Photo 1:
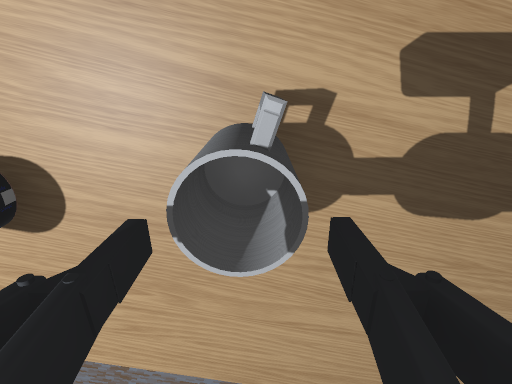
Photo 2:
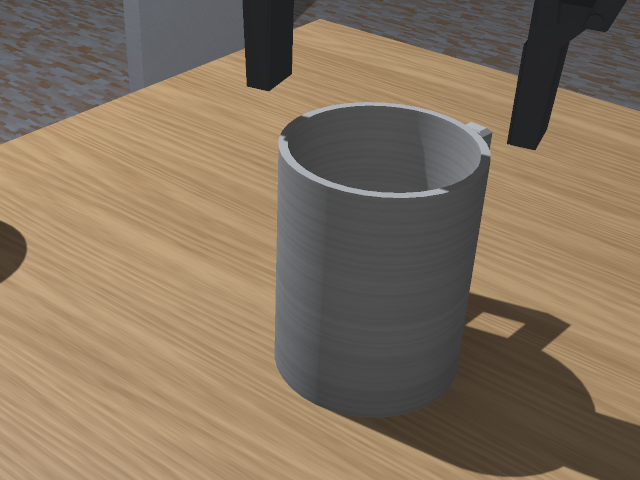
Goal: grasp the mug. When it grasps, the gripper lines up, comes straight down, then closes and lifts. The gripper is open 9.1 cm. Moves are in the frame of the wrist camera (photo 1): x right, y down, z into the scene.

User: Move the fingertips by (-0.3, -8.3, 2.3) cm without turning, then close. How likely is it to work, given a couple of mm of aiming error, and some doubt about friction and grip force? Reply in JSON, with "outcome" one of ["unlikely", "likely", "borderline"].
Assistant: {"outcome": "likely"}

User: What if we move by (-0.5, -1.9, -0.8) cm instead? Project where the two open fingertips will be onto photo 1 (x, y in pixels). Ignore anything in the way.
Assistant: (131, 199) and (322, 198)

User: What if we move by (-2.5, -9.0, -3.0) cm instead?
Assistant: (57, 21) and (286, 18)

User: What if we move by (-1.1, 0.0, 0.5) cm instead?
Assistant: (132, 234) and (304, 232)

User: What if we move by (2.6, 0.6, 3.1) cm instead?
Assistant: (211, 237) and (356, 236)

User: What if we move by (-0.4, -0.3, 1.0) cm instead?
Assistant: (149, 227) and (316, 225)

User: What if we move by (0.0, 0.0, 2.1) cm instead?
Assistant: (164, 230) and (318, 228)

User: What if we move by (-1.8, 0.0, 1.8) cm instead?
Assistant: (131, 230) and (289, 229)

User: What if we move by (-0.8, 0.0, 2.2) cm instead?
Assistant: (151, 229) and (305, 228)
